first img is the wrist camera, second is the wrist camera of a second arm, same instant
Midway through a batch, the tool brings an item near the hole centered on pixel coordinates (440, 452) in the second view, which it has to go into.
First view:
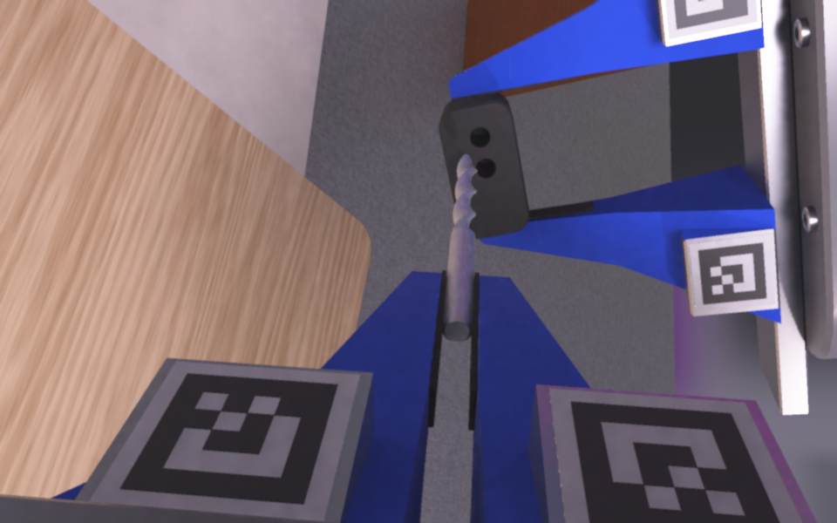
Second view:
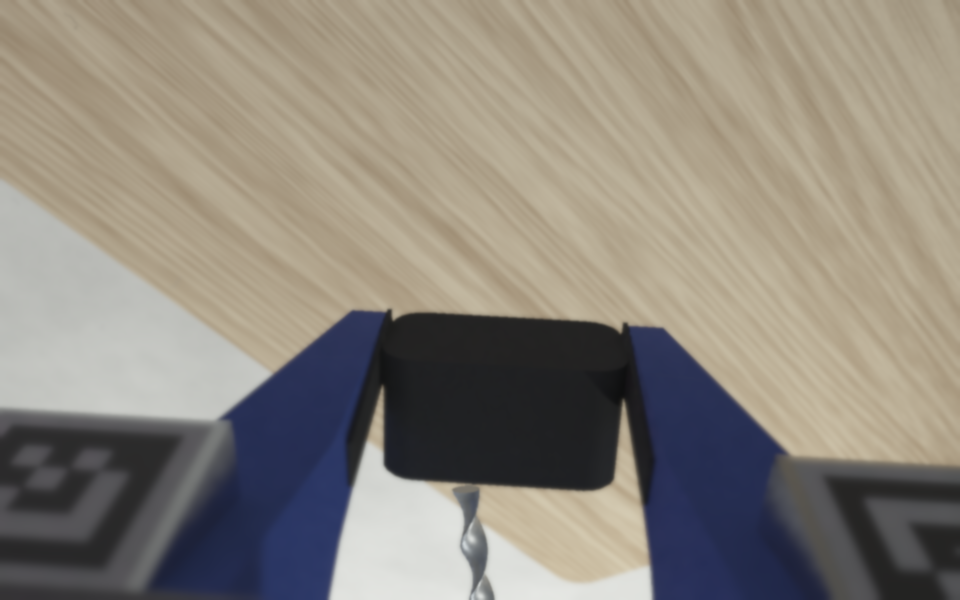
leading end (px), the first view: (467, 163)
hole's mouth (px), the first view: (480, 137)
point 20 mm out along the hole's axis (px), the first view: (480, 156)
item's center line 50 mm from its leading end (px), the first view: (459, 292)
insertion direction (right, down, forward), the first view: [0.08, -0.34, 0.94]
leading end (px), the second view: (465, 489)
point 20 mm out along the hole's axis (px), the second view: (436, 580)
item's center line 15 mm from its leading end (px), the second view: (478, 577)
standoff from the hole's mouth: 7 mm
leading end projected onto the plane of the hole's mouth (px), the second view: (467, 441)
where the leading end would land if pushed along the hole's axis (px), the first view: (468, 155)
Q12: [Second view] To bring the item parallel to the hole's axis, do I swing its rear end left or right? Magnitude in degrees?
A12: left, 8.9°
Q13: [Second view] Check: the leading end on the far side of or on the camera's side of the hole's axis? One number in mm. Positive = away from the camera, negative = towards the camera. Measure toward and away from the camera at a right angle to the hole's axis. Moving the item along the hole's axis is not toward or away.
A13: +3
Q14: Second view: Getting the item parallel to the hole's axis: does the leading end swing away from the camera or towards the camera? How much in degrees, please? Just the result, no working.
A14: away, 1.8°
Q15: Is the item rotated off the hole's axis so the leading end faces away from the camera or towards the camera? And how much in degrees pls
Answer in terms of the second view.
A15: towards, 1.8°
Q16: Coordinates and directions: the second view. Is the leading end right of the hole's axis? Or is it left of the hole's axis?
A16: right
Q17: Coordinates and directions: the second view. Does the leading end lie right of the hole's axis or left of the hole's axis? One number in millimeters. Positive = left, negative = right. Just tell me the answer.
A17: -3
